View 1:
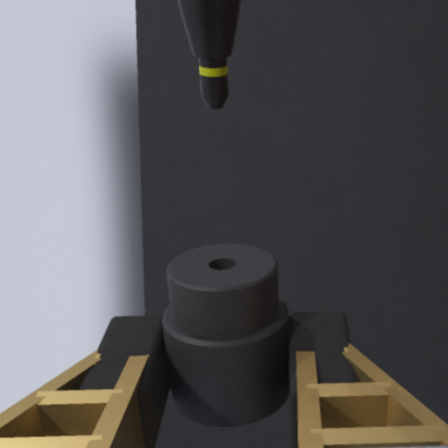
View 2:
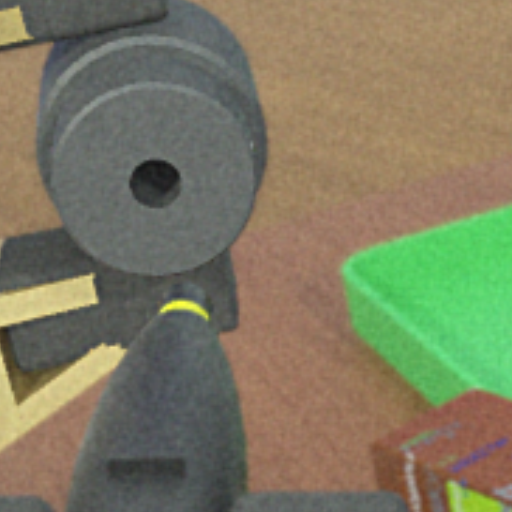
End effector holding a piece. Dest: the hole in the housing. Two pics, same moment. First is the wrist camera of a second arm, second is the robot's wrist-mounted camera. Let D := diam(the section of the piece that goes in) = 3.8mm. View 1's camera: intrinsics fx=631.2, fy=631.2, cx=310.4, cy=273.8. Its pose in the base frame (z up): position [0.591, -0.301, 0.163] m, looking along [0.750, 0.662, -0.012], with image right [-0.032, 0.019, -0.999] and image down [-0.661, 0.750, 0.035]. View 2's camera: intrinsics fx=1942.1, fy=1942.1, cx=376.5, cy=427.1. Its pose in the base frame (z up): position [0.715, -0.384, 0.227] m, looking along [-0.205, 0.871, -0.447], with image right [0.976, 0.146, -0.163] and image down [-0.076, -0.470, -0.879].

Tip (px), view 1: [215, 106]
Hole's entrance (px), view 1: [222, 264]
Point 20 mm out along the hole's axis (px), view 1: [213, 134]
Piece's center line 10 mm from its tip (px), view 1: [211, 31]
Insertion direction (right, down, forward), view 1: [0.01, 0.90, 0.43]
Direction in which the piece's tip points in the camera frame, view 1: [-0.03, 0.85, 0.53]
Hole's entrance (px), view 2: [155, 183]
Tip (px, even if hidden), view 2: [186, 296]
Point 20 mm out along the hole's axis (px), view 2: [163, 276]
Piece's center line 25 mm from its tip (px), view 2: [162, 476]
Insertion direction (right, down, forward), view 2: [-0.13, -0.45, 0.88]
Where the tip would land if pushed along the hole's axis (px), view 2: [174, 185]
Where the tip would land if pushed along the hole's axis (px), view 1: [226, 260]

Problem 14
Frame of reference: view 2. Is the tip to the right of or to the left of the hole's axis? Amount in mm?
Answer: Right, 1.5 mm

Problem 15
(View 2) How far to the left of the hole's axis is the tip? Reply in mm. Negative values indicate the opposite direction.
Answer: -1.5

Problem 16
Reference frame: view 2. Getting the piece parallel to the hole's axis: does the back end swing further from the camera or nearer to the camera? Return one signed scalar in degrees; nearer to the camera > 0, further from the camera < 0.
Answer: 2

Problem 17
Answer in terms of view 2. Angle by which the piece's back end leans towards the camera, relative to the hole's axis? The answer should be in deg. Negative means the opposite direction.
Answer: -2

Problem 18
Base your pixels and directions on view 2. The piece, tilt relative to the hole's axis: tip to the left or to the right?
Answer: Right

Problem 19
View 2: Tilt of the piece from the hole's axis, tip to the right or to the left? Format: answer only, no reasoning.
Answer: Right

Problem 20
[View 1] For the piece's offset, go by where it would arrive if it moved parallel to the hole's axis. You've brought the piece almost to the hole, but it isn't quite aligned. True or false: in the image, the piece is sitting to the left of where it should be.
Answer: False

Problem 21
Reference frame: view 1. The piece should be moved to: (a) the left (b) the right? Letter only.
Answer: a
